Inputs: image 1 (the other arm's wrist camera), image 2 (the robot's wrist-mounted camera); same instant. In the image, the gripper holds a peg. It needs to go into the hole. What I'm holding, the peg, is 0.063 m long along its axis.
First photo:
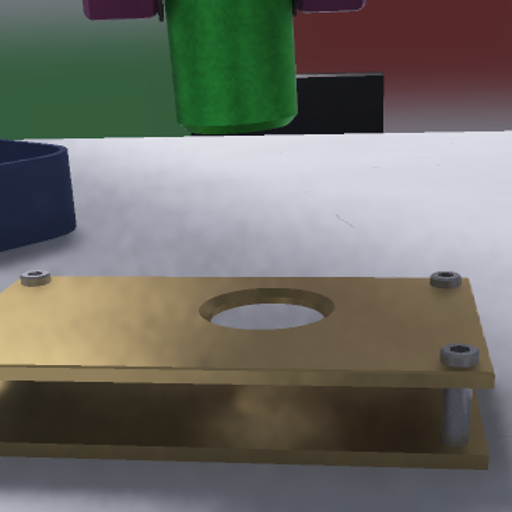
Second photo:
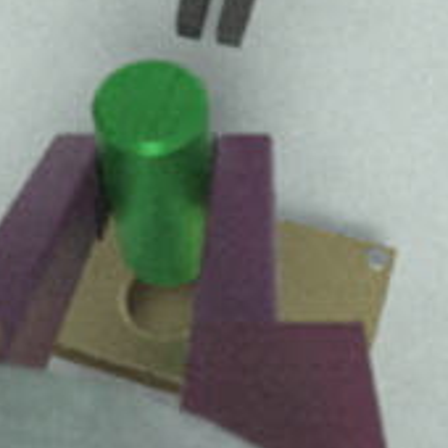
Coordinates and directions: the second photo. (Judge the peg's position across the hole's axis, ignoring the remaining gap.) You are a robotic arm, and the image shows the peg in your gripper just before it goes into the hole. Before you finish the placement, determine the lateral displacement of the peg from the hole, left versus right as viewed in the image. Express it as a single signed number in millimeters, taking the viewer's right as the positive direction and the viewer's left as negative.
+3.3 mm
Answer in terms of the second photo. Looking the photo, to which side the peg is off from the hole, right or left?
Right
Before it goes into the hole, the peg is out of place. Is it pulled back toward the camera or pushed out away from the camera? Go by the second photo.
Pulled back
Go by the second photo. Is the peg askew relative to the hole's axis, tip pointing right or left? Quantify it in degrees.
2° left
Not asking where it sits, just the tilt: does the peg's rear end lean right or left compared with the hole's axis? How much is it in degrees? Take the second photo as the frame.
2° right
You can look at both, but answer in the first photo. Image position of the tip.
[238, 125]
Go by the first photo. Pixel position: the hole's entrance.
[266, 307]
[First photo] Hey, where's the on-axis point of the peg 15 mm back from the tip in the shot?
[231, 40]
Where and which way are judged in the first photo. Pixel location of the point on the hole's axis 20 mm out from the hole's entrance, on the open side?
[263, 209]
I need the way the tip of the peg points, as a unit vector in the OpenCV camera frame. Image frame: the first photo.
[0.07, 0.90, 0.42]
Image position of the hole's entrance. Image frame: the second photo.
[165, 296]
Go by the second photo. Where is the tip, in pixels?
[167, 247]
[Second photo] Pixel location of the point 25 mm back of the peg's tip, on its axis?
[160, 198]
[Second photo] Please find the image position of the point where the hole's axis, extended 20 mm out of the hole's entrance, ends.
[158, 266]
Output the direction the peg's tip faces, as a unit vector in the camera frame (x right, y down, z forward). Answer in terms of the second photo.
[-0.04, 0.56, 0.83]
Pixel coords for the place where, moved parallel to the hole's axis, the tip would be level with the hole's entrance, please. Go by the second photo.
[178, 303]
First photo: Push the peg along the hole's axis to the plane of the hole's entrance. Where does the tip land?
[245, 305]
